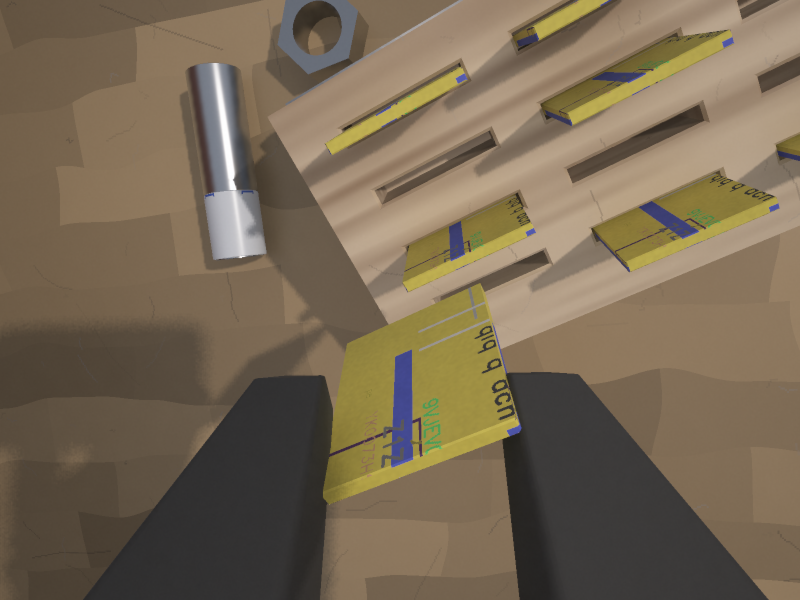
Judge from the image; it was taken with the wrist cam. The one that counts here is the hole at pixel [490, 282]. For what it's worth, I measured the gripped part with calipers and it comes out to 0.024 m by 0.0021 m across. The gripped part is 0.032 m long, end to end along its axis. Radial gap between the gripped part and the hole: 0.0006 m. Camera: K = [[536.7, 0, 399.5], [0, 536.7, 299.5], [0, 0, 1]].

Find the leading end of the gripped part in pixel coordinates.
(414, 318)
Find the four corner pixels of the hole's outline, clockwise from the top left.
(433, 300), (543, 250), (549, 264), (440, 312)
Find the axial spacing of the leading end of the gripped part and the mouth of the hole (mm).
27.8 mm
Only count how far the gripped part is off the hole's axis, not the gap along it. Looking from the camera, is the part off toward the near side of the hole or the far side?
Near side
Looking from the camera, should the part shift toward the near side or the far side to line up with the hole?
Far side
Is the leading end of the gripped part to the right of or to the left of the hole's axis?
Left
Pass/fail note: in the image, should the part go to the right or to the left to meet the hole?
To the right
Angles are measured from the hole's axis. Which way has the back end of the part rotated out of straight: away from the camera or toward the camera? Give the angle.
Away from the camera, 5°
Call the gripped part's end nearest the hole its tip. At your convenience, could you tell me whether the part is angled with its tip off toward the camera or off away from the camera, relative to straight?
Toward
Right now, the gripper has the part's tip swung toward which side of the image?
Left
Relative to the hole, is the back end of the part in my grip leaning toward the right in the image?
Yes
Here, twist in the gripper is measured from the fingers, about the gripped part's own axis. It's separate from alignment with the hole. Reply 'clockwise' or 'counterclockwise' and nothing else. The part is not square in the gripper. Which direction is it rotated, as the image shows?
counterclockwise
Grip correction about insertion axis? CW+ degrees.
+26°
